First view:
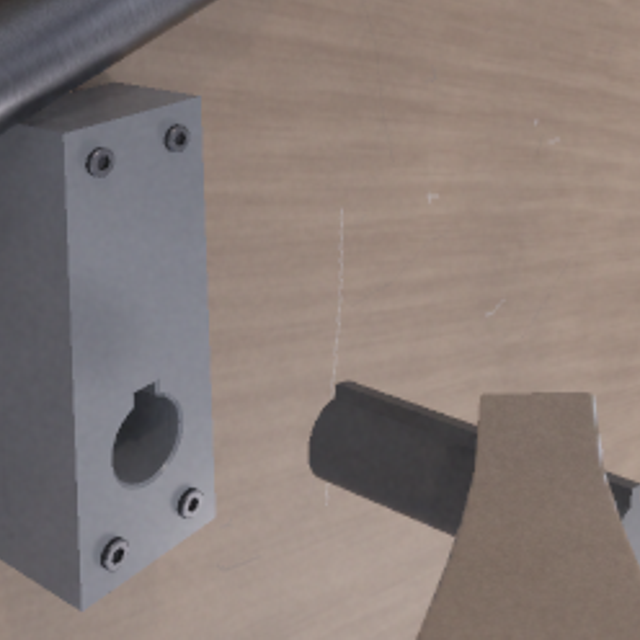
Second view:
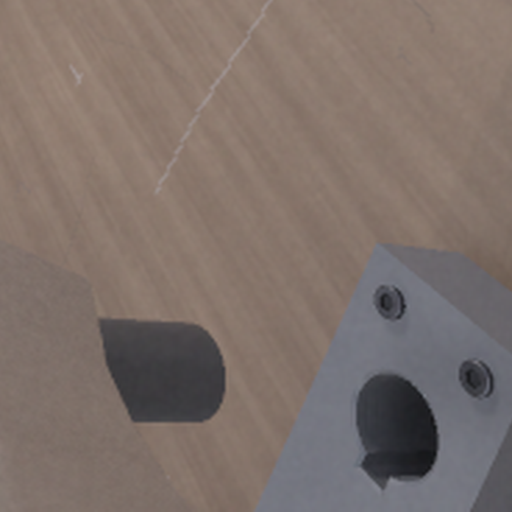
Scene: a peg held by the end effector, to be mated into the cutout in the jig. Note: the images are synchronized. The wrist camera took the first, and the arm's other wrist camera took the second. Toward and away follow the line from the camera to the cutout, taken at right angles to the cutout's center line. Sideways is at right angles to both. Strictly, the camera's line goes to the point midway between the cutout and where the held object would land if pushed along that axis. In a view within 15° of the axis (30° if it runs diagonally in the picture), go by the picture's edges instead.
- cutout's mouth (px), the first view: (148, 440)
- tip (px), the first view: (334, 436)
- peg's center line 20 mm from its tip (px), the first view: (443, 479)
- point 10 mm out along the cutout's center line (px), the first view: (192, 460)
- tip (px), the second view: (192, 371)
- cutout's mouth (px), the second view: (393, 426)
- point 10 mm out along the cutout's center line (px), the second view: (349, 427)
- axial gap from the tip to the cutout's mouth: 27.1 mm
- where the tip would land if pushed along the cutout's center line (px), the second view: (317, 374)
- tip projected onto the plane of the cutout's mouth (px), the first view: (210, 387)
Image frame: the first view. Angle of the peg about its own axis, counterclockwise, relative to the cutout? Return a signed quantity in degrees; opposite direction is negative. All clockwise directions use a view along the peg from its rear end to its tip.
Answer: -16
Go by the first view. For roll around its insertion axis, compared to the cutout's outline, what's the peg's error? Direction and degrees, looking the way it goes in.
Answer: Clockwise 16°
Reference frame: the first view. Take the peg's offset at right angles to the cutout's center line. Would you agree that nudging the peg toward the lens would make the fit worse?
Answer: No
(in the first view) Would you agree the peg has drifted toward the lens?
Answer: No
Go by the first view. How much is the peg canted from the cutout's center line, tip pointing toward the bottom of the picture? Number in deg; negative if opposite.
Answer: 0
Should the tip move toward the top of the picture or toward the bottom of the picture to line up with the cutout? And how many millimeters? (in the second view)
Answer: down, 6.1 mm
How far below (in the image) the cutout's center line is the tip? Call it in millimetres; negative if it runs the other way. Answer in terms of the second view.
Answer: -6.1
